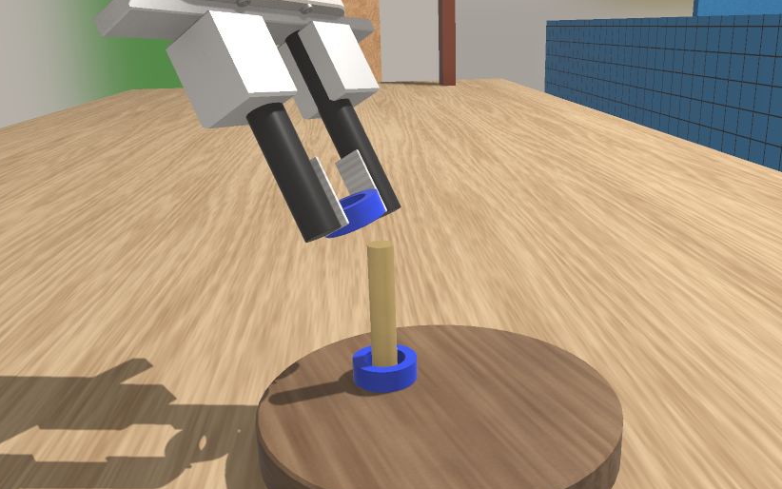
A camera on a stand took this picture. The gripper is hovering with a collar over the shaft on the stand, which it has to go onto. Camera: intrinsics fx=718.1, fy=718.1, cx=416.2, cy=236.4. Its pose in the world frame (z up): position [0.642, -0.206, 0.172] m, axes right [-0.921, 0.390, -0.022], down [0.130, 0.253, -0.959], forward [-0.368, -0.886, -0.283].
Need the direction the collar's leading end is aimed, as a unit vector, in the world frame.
[-0.32, 0.15, -0.93]
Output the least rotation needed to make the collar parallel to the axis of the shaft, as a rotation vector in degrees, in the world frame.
[-9, -19, 0]
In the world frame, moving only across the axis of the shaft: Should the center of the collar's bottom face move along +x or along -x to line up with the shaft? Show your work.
Move right ≈ 8.5 mm, along [-0.95, 0.32, 0.00]
Move farther from the camera ≈ -6.4 mm, along [-0.32, -0.95, 0.00]
x: 8.5 × -0.95 + -6.4 × -0.32 = -6.0 mm
Answer: -x
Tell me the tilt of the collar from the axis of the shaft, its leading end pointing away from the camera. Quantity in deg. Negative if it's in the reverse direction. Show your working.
If it were straight, the collar would be seen about 75° from end-on
It's seen about 78° from end-on
Its rear end leans 78 - 75 = 3° farther from the camera, so its leading end points closer to the camera
Answer: -3
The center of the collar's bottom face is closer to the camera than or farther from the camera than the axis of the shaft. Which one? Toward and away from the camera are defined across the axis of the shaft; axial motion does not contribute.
farther
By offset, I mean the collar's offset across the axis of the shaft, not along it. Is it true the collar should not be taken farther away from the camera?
Yes
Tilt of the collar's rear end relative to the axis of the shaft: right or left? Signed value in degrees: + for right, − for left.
-21
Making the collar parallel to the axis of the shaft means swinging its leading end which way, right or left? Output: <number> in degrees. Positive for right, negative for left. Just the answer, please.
-21
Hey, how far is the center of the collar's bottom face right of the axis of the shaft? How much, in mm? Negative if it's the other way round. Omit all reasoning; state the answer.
-8.5
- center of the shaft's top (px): (380, 244)
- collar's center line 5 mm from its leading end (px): (349, 210)
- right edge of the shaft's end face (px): (393, 243)
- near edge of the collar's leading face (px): (354, 231)
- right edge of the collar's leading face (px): (385, 210)
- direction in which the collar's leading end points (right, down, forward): [0.38, 0.89, 0.25]
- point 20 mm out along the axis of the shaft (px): (378, 187)
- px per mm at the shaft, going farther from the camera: 0.8
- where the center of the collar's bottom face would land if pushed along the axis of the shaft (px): (355, 240)
